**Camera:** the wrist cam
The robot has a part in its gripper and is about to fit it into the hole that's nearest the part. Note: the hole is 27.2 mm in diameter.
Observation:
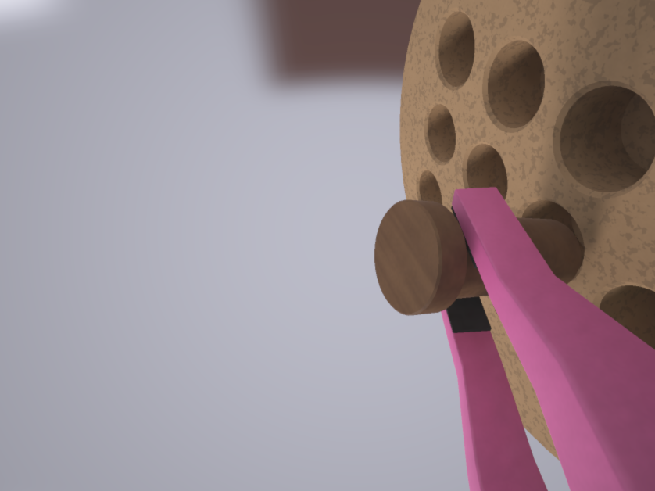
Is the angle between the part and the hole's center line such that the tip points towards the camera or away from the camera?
Away
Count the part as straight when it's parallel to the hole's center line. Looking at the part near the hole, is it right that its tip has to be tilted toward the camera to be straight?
Yes
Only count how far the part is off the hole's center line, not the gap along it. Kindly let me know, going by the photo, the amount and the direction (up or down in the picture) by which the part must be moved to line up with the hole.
Up, 4.1 mm
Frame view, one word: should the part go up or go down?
up
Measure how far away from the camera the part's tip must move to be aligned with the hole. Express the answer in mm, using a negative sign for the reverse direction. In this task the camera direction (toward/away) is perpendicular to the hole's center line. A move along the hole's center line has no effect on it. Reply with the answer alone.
4.4
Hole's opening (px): (545, 240)
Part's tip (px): (545, 254)
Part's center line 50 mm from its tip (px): (417, 256)
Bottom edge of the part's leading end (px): (555, 289)
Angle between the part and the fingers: 75°
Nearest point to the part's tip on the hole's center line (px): (531, 244)
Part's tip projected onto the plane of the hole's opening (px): (559, 249)
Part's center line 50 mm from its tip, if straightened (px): (400, 298)
